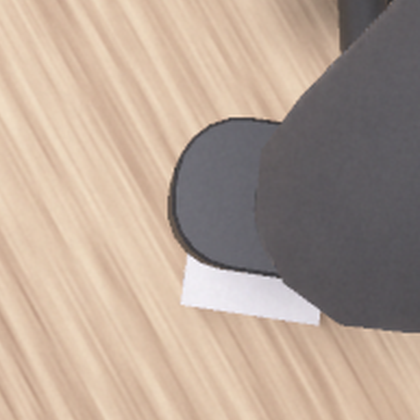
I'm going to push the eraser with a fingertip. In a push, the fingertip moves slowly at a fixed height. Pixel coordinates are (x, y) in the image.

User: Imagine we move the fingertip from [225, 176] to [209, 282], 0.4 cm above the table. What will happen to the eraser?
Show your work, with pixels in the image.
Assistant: In the image, it goes mostly down.
The center of mass is at [252, 287].
The push's line passes left of the center of mass.
Pushing down, left of the center of mass, turns it counterclockwise.
Answer: It slides, and turns counterclockwise by about 35° (seen from above).
